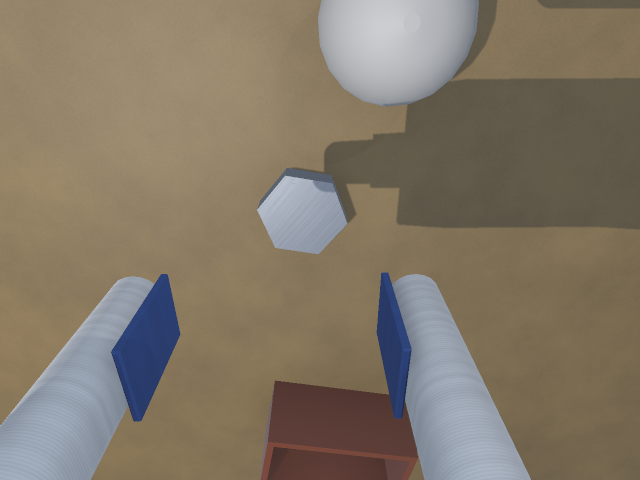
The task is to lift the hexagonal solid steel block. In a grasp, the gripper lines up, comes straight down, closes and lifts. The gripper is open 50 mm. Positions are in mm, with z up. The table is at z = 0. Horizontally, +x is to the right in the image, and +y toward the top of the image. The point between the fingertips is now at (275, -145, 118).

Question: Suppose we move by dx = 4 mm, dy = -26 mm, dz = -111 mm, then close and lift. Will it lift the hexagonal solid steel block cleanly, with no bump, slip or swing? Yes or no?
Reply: Yes

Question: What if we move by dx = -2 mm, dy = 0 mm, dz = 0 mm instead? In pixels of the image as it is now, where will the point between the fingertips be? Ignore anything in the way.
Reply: (268, 303)

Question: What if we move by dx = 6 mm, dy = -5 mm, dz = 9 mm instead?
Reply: (301, 347)

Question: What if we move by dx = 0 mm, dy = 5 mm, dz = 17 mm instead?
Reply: (268, 336)

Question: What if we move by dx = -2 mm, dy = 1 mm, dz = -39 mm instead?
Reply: (281, 229)
